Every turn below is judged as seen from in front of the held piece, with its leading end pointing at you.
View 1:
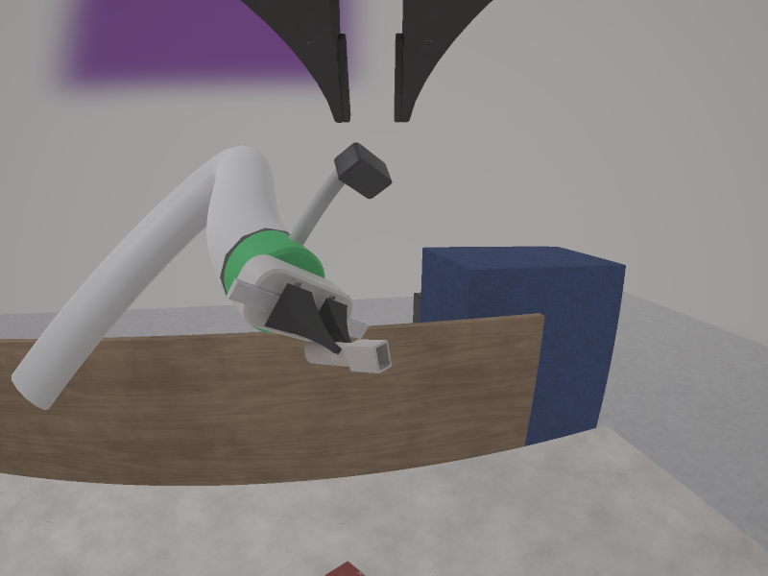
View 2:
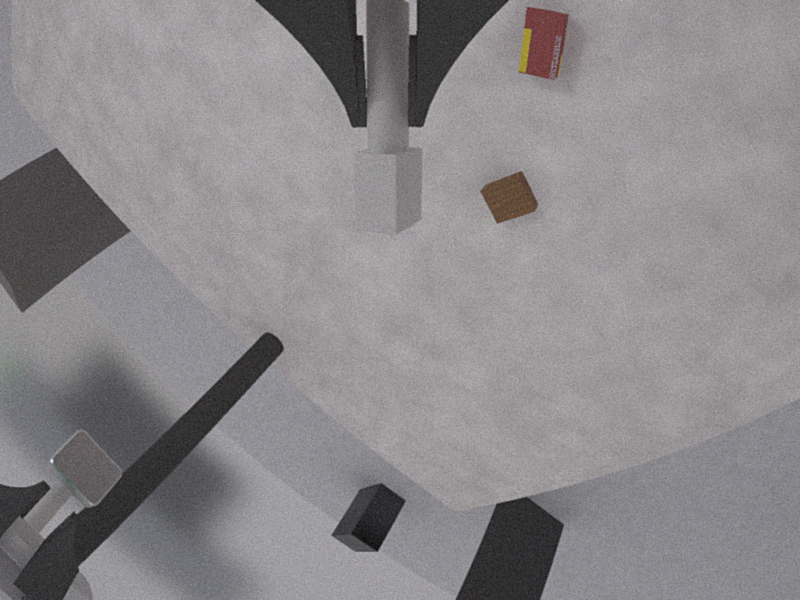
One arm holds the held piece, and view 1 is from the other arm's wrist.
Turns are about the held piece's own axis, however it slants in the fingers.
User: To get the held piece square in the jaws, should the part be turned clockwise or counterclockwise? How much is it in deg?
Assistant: 27° clockwise
